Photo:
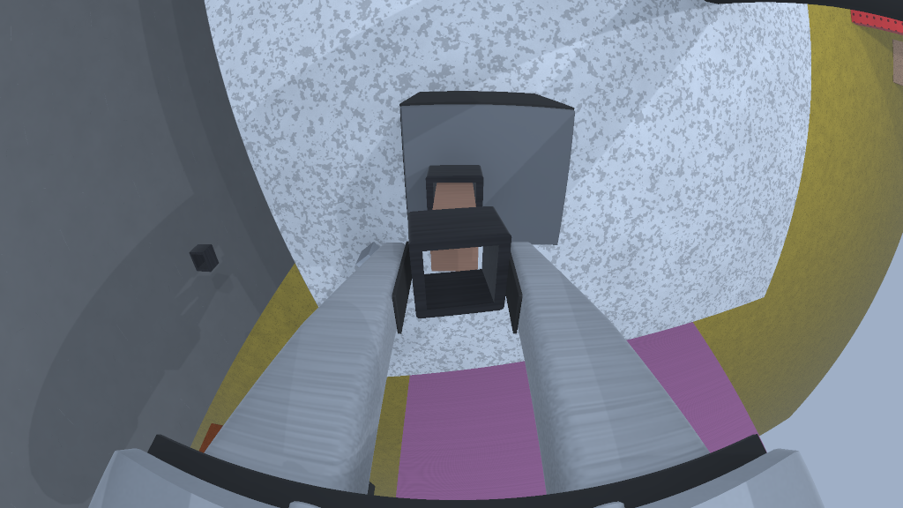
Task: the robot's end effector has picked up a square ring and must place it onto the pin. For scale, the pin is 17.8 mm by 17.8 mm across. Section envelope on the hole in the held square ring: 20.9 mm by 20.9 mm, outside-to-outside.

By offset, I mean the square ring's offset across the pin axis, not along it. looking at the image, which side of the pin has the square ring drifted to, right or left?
left
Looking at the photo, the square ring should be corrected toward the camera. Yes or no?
No
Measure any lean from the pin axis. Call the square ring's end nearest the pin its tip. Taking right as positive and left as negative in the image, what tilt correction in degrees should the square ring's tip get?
8°
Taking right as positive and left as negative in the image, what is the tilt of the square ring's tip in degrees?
-8°
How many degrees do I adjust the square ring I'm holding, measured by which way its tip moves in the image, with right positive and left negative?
8°
